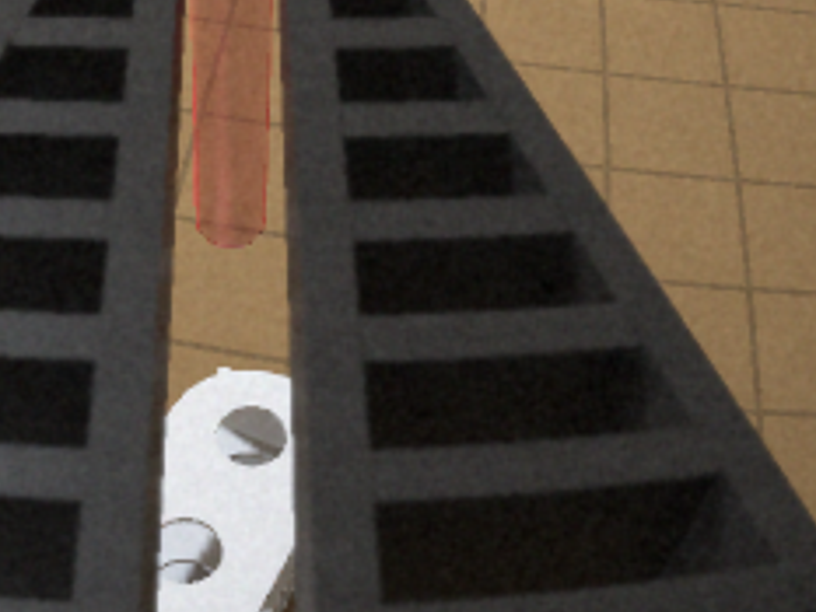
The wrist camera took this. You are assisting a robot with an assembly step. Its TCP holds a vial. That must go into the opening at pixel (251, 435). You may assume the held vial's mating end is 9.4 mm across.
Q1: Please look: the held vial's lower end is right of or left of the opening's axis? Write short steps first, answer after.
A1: Tip at [230, 224], opening at [251, 435]
Gap along the axis ≈ 74.2 mm
Pushed straight in, it lands at [217, 471]
Its miss has a component of 31.3 px left
Scale that way ≈ 5.6 px/mm
Offset = 31.3 / 5.6 = 5.6 mm
Answer: left
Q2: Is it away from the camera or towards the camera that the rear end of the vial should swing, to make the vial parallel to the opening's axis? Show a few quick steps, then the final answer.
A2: If it were straight, the vial would be seen about 38° from end-on
It's seen about 40° from end-on
Its rear end leans 40 - 38 = 2° away from the camera, so its tip points towards the camera
Answer: towards
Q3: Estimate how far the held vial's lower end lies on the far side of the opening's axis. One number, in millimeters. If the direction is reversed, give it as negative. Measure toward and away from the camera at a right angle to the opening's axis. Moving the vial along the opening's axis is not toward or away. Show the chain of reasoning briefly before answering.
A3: Tip at [230, 224], opening at [251, 435]
Gap along the axis ≈ 74.2 mm
Pushed straight in, it lands at [217, 471]
Its miss has a component of 37.5 px towards the camera
Scale that way ≈ 4.71 px/mm
Offset = 37.5 / 4.71 = 8.0 mm
Answer: -8.0
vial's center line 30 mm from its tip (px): [231, 64]
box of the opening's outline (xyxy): [215, 405, 287, 466]
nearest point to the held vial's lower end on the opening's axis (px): [274, 183]
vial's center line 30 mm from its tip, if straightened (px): [237, 71]
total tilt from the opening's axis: 3 degrees
